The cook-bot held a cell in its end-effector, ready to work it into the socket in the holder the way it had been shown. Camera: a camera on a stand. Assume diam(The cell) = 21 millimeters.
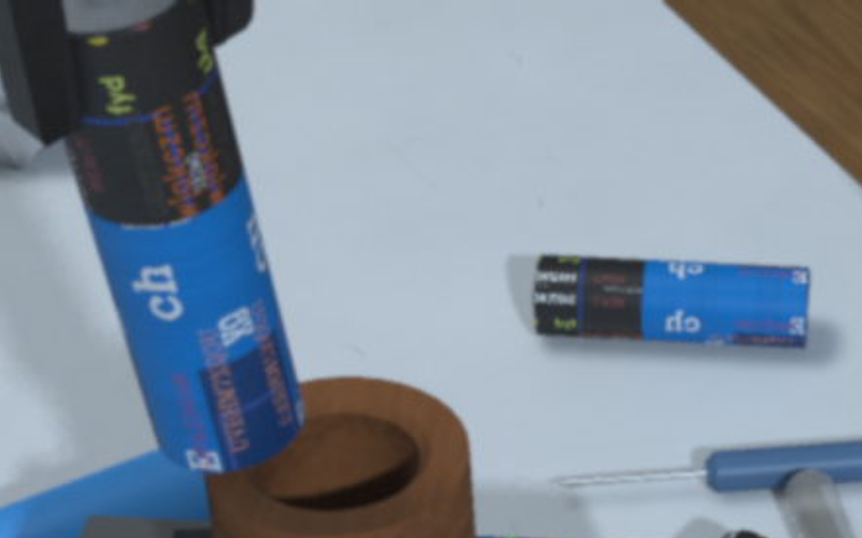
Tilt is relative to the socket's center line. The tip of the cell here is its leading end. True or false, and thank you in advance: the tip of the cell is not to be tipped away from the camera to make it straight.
True
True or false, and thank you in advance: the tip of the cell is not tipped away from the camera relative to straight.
False
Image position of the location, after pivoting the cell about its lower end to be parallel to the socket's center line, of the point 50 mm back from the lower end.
[185, 107]
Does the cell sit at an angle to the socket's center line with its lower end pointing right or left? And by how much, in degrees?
right, 5.6°
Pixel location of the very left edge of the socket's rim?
[253, 462]
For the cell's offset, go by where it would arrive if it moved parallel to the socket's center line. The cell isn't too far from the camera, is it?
Yes, it is.
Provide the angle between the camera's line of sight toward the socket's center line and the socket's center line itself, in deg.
53.2°
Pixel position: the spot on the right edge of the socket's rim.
[419, 443]
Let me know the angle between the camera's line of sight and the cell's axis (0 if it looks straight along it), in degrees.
50.4°
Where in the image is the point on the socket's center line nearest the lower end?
[335, 437]
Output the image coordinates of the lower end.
[230, 423]
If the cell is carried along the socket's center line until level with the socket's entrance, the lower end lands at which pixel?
[232, 439]
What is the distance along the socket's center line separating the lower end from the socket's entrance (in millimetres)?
3 mm
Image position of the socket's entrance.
[336, 453]
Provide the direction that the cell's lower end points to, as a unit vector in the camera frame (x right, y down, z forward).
[0.06, 0.70, 0.71]
